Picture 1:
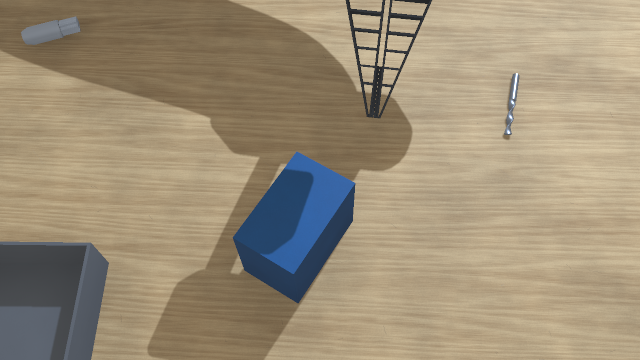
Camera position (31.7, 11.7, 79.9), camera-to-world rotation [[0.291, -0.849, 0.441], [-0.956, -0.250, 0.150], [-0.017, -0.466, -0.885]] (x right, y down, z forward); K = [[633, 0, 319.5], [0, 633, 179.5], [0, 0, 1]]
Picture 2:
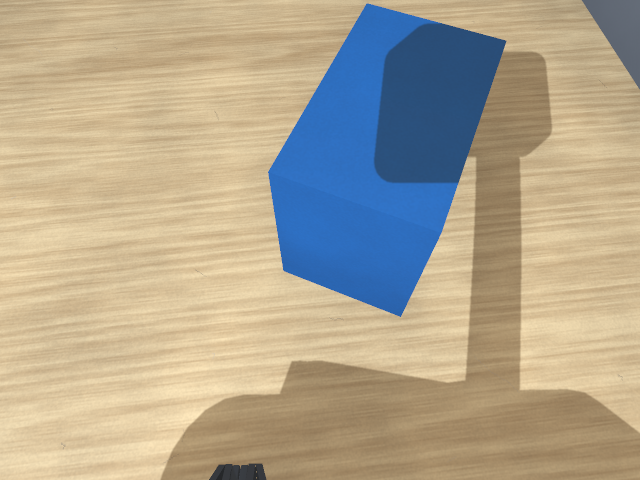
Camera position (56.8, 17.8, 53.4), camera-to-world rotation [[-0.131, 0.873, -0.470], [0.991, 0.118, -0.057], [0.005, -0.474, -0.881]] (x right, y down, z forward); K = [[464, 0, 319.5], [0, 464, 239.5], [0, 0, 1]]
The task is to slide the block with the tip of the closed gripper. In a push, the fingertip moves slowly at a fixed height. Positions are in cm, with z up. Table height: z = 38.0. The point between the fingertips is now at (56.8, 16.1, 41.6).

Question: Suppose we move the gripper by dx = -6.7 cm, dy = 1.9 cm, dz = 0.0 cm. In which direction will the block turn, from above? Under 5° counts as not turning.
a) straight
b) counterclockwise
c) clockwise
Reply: a

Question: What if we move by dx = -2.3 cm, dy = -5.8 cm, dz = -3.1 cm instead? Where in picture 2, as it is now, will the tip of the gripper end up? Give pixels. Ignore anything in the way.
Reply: (93, 371)

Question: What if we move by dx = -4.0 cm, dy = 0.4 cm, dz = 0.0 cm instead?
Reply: (287, 311)

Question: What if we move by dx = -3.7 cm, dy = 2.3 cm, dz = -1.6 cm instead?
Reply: (354, 350)

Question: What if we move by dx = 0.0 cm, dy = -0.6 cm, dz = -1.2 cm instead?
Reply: (223, 474)
